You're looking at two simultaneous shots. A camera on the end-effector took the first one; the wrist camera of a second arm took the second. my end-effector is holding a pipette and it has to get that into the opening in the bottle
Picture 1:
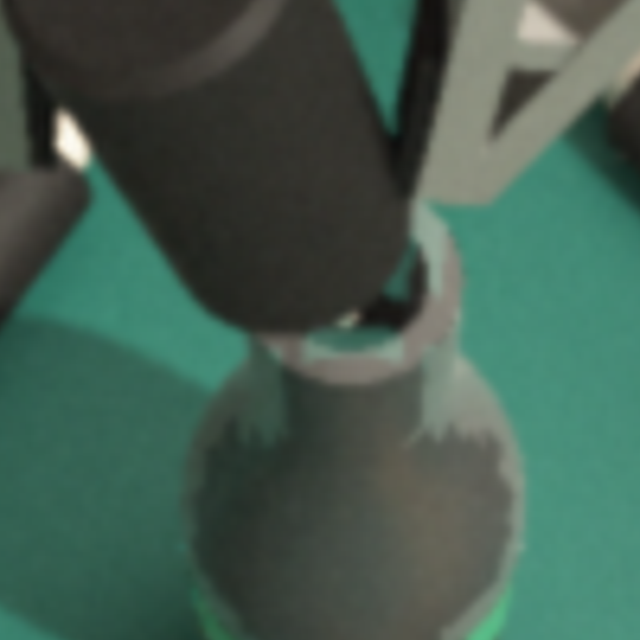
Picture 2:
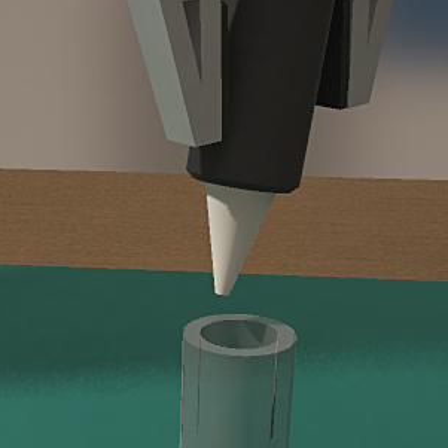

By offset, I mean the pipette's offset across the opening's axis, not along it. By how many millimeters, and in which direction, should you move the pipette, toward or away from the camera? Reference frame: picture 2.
3.7 mm toward the camera
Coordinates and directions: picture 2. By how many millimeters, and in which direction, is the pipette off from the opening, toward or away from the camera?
3.7 mm away from the camera
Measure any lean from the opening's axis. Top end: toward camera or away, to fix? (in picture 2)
toward
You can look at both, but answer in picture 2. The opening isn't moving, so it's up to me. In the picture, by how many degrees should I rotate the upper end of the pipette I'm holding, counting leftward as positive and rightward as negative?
7°
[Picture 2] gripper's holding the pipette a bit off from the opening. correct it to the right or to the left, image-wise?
to the right
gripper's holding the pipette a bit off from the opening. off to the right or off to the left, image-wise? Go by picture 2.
to the left
